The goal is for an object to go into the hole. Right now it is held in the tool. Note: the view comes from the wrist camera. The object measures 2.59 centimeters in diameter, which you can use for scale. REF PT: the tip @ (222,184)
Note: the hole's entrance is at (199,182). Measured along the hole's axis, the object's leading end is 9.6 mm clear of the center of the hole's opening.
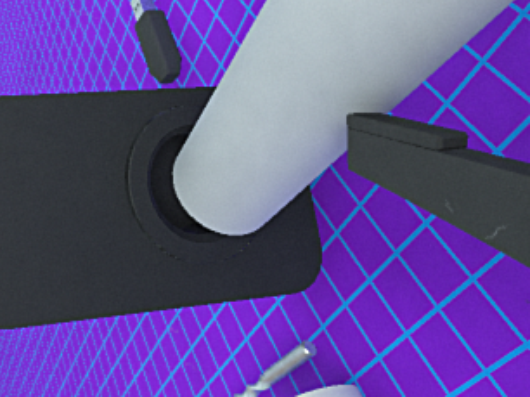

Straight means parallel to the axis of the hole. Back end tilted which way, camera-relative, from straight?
Toward the camera.

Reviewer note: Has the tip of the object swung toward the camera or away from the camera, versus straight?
The tip has swung 16° away from the camera.

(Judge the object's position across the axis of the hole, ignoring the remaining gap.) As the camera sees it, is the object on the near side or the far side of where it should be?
the far side

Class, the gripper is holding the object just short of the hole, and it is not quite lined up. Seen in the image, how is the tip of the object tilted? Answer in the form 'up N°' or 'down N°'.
down 22°

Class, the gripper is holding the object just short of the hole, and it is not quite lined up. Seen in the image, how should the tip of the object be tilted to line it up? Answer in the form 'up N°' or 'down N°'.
up 22°
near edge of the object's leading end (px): (173,183)
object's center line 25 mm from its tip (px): (252,146)
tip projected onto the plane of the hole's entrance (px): (202,182)
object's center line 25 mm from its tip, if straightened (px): (286,191)
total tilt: 27 deg
